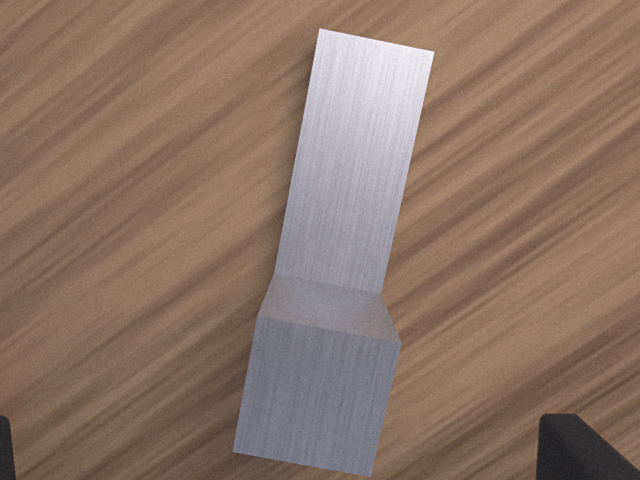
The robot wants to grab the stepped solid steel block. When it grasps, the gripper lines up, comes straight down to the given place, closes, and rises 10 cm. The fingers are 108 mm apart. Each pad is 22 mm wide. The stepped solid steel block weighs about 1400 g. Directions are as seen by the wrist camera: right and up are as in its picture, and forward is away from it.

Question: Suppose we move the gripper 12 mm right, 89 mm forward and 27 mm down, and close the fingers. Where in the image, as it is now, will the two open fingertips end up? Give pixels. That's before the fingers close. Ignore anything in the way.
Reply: (183, 434) and (471, 433)

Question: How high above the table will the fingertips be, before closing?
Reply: 27 mm

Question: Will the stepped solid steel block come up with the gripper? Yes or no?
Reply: No

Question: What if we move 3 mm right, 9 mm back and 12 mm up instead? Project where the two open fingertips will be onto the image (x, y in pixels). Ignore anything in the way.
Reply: (1, 421) and (571, 418)

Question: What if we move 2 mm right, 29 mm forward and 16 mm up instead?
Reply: (86, 355) and (498, 354)
